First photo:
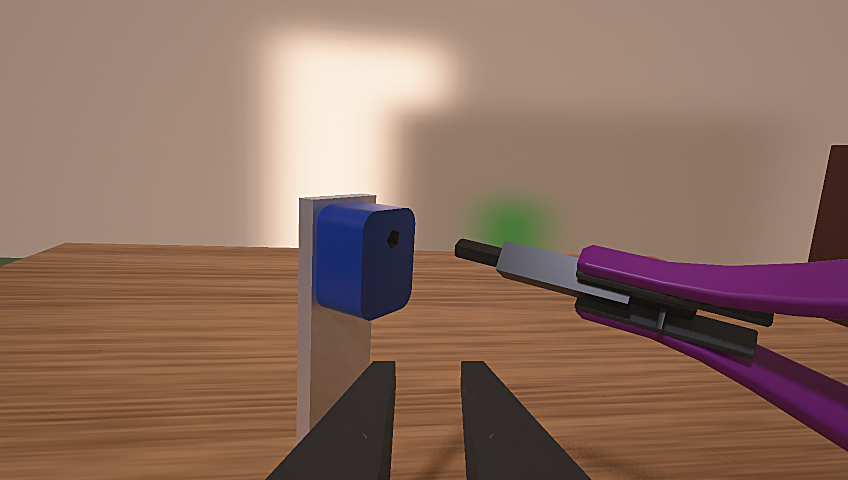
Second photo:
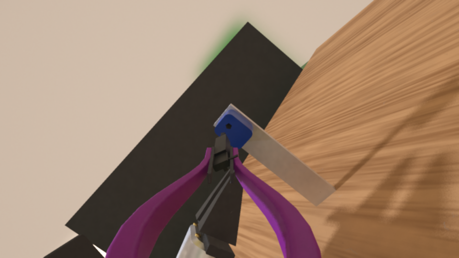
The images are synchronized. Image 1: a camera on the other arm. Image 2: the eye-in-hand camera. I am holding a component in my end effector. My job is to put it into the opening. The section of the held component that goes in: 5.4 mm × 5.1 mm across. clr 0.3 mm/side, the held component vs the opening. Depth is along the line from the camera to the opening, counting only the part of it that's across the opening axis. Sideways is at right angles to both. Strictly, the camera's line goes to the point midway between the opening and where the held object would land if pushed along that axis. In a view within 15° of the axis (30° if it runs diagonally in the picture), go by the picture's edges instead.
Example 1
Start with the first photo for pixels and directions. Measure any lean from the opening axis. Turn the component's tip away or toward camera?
away
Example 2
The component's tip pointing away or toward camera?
toward
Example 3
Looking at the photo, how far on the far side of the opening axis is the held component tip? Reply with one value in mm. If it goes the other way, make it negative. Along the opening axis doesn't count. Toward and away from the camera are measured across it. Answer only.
-1.2
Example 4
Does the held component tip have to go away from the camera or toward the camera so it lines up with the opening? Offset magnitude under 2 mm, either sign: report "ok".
ok
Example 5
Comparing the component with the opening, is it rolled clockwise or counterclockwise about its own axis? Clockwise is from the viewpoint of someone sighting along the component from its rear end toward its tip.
Clockwise
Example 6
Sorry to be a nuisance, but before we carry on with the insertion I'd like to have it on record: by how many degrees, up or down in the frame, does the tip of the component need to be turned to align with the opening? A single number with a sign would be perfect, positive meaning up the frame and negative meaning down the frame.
-4°
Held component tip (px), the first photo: (457, 247)
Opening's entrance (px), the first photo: (393, 239)
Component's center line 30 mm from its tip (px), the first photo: (568, 275)
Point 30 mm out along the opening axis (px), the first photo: (484, 256)
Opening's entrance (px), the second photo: (228, 126)
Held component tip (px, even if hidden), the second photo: (223, 134)
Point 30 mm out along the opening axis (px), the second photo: (223, 137)
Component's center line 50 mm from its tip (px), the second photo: (221, 160)
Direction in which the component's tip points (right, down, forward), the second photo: [0.00, -0.30, 0.95]
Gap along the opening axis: 22.4 mm
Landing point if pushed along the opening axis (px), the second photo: (227, 126)
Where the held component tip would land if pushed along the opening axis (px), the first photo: (391, 236)
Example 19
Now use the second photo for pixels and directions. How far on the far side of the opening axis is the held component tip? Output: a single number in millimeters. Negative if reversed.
+0.7
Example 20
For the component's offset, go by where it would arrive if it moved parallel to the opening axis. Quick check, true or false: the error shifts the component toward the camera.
False
